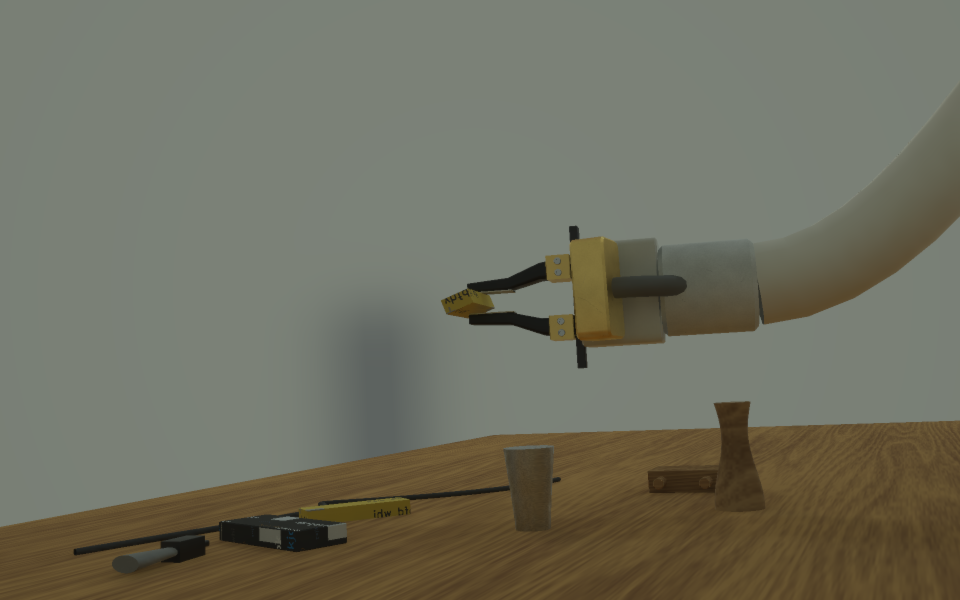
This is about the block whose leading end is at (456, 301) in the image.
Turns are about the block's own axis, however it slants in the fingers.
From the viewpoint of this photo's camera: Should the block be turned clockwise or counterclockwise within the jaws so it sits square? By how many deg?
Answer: Clockwise, 19.8°
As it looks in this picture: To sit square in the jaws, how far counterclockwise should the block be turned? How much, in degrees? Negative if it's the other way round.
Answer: -19.8
